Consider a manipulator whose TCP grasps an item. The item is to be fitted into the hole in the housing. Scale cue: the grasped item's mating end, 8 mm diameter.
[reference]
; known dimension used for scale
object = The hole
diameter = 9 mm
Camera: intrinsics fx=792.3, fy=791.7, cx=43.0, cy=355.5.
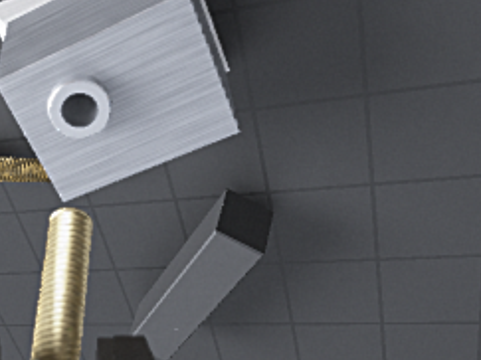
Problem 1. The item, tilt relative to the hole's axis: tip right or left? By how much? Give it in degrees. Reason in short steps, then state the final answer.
Tip at [71, 221]
20 mm back along its center line: [60, 312]
If it were straight, that would be at [67, 292]
The difference has a component of 6.3 px left
At about 6.05 px/mm, that's 6.3 / 6.05 = 1.0 mm
Its tail end leans asin(1.0 / 20) = 3° that way, so its tip points right
Answer: Right, 3°
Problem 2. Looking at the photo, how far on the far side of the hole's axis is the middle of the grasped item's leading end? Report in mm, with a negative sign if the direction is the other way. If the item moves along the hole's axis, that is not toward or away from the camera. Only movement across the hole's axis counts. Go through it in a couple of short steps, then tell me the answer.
Tip at [71, 221], hole at [79, 110]
Gap along the axis ≈ 56.0 mm
Pushed straight in, it lands at [78, 80]
Its miss has a component of 29.9 px toward the camera
Scale that way ≈ 4.02 px/mm
Offset = 29.9 / 4.02 = 7.4 mm
Answer: -7.4
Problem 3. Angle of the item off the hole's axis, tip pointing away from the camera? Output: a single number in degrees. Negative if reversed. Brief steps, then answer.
If it were straight, the item would be seen about 35° from end-on
It's seen about 49° from end-on
Its tail end leans 49 - 35 = 14° away from the camera, so its tip points toward the camera
Answer: -14
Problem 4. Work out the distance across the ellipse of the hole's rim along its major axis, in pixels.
38 px
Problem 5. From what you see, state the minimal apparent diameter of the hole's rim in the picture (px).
35 px
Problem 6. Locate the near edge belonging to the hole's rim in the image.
[80, 92]
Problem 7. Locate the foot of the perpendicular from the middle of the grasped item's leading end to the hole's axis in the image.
[73, 254]
